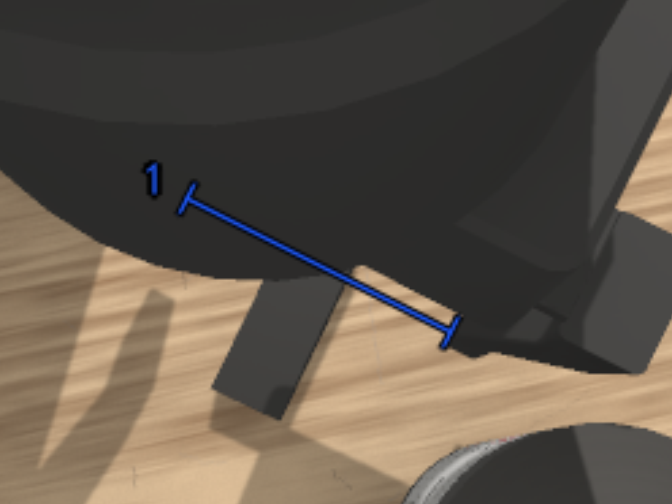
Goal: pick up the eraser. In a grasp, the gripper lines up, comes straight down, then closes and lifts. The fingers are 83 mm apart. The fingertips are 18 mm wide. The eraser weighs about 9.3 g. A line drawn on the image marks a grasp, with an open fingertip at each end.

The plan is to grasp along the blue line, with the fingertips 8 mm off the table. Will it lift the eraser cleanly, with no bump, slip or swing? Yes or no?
Yes
